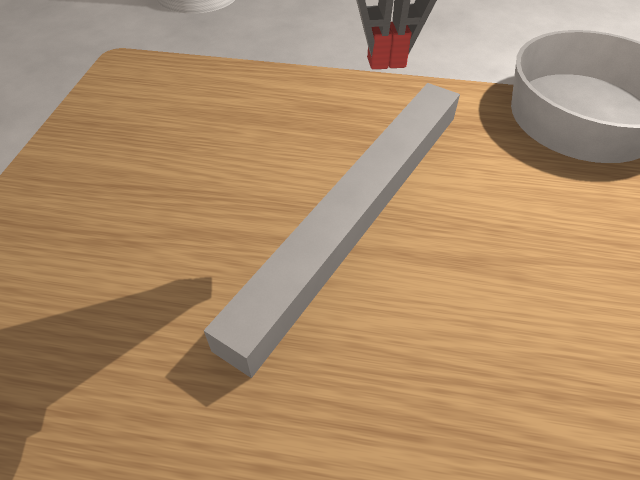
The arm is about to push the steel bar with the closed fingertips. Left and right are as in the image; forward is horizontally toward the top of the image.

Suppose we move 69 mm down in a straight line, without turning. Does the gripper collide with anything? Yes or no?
No
